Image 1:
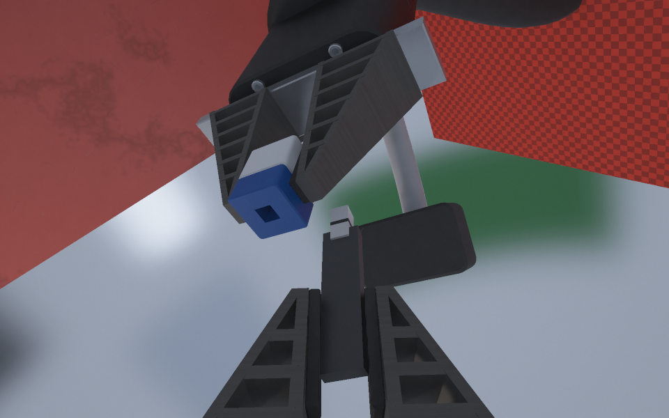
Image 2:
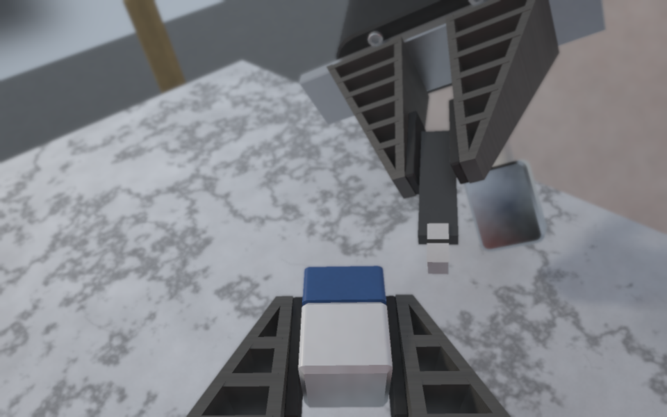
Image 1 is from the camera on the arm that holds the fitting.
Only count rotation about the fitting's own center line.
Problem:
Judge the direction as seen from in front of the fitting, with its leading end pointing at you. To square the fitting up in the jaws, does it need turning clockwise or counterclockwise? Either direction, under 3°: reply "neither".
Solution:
counterclockwise
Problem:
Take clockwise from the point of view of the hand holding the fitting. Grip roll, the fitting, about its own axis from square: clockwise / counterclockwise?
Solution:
counterclockwise
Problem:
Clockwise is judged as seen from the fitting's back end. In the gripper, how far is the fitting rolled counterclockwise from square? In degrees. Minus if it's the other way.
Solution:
+18
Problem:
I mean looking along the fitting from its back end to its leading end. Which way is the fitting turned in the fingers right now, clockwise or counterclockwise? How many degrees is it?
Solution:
18° counterclockwise
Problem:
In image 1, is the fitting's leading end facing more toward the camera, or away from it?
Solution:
away
